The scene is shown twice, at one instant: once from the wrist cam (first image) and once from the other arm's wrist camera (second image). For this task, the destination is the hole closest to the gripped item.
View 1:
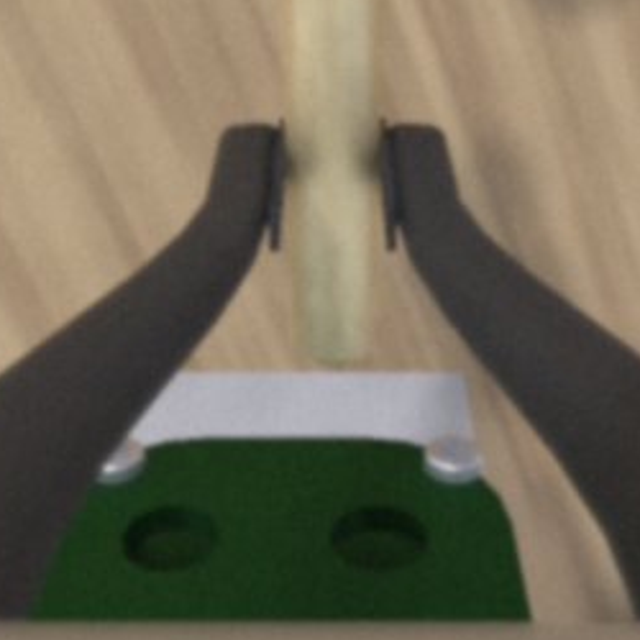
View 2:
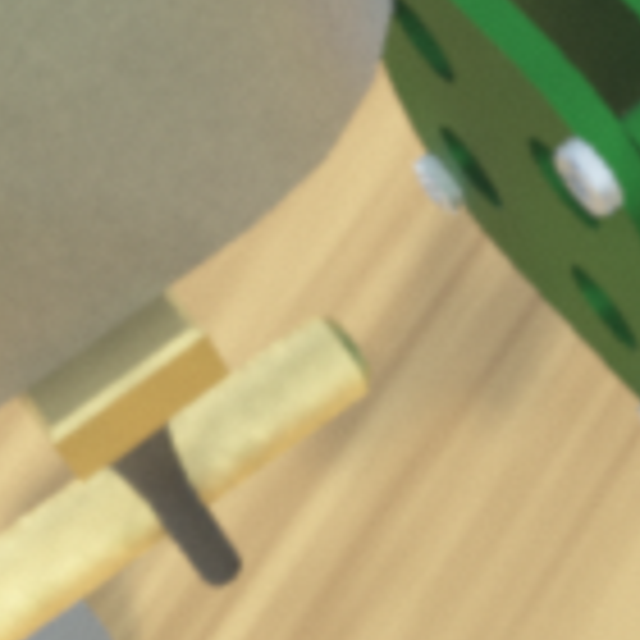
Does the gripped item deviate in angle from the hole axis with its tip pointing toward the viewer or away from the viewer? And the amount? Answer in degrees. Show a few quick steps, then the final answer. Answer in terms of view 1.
If it were straight, the gripped item would be seen about 59° from end-on
It's seen about 56° from end-on
Its tail end leans 59 - 56 = 3° toward the viewer, so its tip points away from the viewer
=> 3° away
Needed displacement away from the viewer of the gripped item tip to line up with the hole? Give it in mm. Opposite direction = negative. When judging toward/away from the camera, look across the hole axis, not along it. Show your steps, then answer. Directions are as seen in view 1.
View 1: tip at (333, 346), hole at (378, 537)
View 2: tip at (351, 346), hole at (470, 167)
Let g be the gap along the axis, d the offset away from view 1's camera, and s the offset to the right in view 1
s ≈ -5.0 mm
In view 1 it looks 18.9 mm out along the axis: 0.77 g + 0.64 d + 0.01 s = 18.9
In view 2 it looks 19.8 mm out along the axis: 0.98 g + 0.16 d + 0.1 s = 19.8
Solving: g = 19.8 mm, d = 5.8 mm
=> -5.8
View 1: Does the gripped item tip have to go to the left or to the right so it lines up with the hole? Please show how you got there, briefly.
Tip at (333, 346), hole at (378, 537)
Gap along the axis ≈ 19.8 mm
Pushed straight in, it lands at (333, 501)
Its miss has a component of 45.4 px to the left
Scale that way ≈ 9.14 px/mm
Offset = 45.4 / 9.14 = 5.0 mm
=> Right
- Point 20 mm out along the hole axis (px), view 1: (381, 375)
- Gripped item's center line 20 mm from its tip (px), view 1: (332, 178)
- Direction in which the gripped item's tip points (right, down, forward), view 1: [0.00, 0.92, 0.39]
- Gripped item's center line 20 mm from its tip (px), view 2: (178, 467)
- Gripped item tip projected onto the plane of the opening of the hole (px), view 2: (510, 227)
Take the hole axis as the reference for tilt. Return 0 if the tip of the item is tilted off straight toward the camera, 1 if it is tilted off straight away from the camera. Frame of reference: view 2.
1
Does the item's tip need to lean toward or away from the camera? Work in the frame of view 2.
It needs to lean toward the camera.
